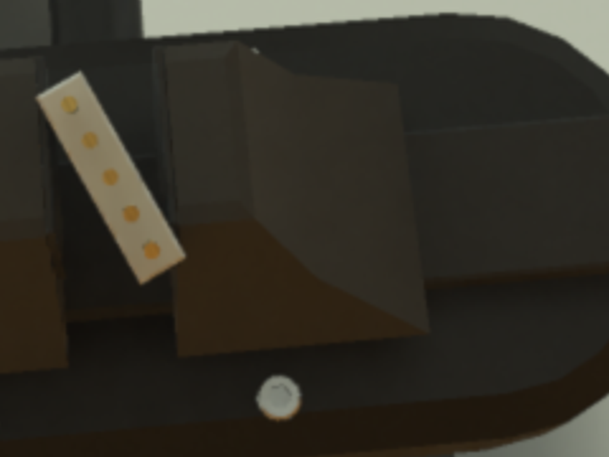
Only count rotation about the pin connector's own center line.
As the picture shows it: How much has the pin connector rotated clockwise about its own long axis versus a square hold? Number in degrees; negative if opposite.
-25

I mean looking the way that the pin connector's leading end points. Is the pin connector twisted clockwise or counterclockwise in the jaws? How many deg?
25° clockwise
